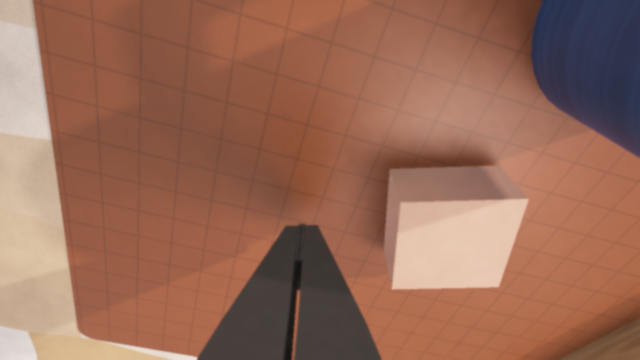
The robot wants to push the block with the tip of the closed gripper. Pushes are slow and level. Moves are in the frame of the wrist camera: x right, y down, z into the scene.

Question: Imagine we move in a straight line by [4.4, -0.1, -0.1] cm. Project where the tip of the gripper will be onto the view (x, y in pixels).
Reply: [415, 235]

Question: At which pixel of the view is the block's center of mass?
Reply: [444, 228]

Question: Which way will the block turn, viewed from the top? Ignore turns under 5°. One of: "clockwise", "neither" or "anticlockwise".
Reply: neither
